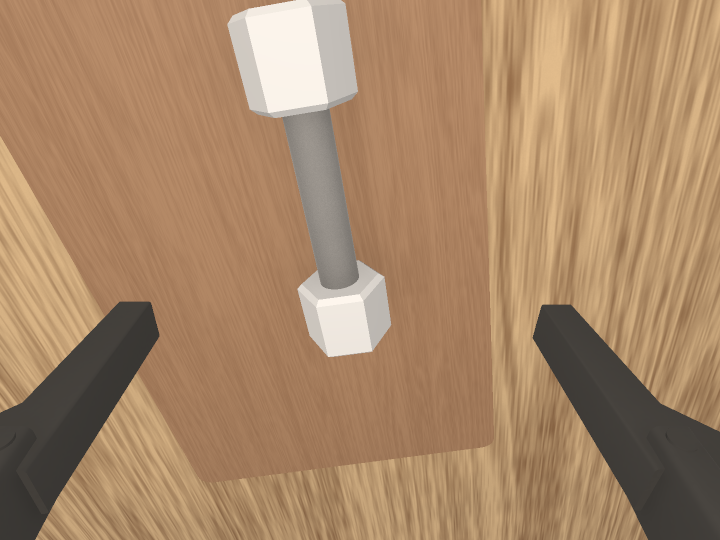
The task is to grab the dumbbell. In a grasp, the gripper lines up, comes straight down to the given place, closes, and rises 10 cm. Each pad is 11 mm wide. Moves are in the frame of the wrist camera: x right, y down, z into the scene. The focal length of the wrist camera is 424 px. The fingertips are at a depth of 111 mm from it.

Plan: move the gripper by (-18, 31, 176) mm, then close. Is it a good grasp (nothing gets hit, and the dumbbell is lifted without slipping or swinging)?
No
